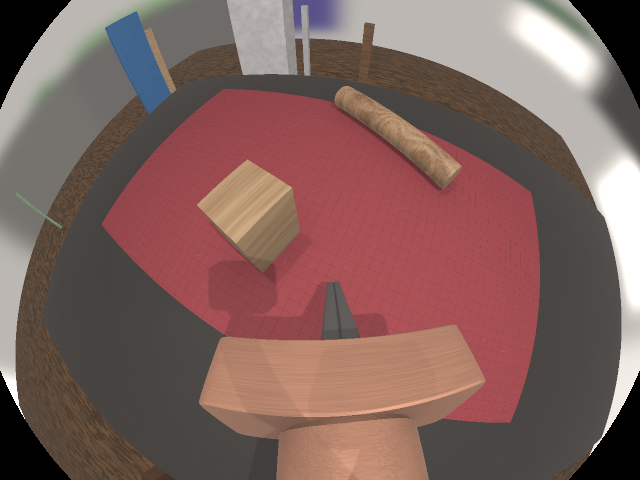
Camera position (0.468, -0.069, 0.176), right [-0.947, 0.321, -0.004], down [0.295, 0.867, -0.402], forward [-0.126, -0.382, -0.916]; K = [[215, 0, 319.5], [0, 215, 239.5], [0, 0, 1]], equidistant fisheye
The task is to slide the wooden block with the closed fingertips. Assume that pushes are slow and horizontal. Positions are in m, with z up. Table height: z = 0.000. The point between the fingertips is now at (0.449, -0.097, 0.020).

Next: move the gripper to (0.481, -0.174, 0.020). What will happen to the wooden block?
It slides, and turns counterclockwise by about 30° (seen from above).

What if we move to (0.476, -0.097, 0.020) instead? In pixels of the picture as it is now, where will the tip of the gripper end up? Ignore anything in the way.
(297, 296)

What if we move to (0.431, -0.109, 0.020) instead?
(350, 263)

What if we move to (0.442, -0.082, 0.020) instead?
(349, 300)

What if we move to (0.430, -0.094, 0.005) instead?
(354, 284)
